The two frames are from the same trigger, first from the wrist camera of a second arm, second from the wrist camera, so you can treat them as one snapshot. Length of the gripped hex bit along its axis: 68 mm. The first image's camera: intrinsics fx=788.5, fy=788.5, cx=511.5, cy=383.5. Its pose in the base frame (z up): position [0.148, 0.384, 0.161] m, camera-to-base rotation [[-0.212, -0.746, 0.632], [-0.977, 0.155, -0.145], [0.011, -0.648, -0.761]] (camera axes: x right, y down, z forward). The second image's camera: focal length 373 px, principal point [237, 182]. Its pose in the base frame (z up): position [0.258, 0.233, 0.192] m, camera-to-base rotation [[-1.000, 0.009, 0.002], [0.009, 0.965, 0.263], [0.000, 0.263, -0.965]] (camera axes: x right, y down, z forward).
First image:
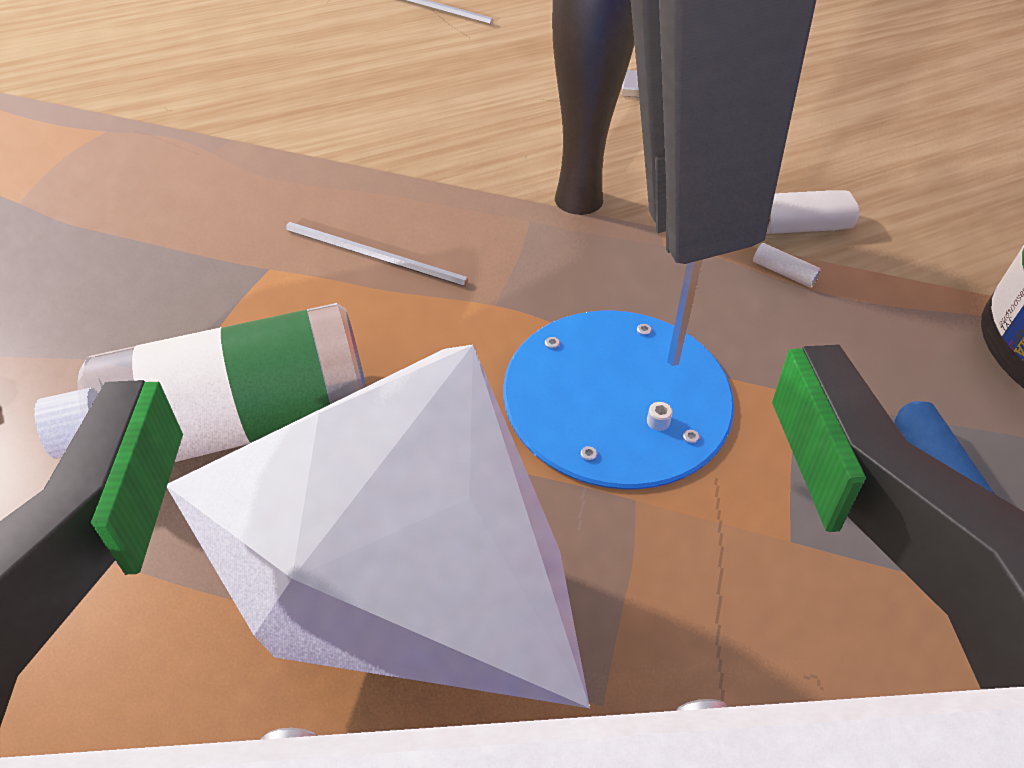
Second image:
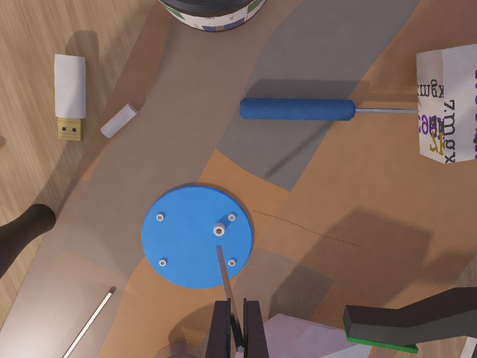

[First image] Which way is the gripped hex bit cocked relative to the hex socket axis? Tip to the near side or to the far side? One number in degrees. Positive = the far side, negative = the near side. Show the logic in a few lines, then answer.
Tip at [673, 360]
30 mm back along its center line: [689, 289]
If it were straight, that would be at [696, 270]
The difference has a component of 17.8 px to the near side
At about 3.01 px/mm, that's 17.8 / 3.01 = 5.9 mm
Its rear end leans asin(5.9 / 30) = 11° that way, so its tip points to the far side
Answer: 11
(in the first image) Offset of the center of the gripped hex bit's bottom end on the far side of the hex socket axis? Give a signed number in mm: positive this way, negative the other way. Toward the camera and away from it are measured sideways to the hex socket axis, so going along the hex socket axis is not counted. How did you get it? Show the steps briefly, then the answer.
The first image: tip at [673, 360], hex socket at [661, 410]
The second image: tip at [218, 247], hex socket at [219, 231]
Let g be the gap along the axis, d the offset away from the first image's camera, and s the offset to the right in the first image
s ≈ 0.0 mm
In the first image it looks 12.7 mm out along the axis: 0.64 g + 0.77 d = 12.7
In the second image it looks 0.5 mm across the axis (right is positive): -0.93 d + 0.38 s = 0.5
Solving: g = 20.5 mm, d = -0.5 mm
Answer: -0.5
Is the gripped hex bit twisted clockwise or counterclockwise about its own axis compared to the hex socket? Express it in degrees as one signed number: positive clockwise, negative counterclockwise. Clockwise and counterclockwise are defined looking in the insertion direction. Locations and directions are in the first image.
0
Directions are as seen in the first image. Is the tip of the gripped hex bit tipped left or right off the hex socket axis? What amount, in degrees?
Right, 1°
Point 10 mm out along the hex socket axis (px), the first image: [667, 386]
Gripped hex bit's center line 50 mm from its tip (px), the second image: [233, 313]
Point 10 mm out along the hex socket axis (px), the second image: [218, 238]
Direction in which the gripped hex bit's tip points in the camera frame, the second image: [-0.16, -0.36, 0.92]
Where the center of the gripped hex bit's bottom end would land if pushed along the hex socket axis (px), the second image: [219, 231]
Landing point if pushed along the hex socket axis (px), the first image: [660, 411]
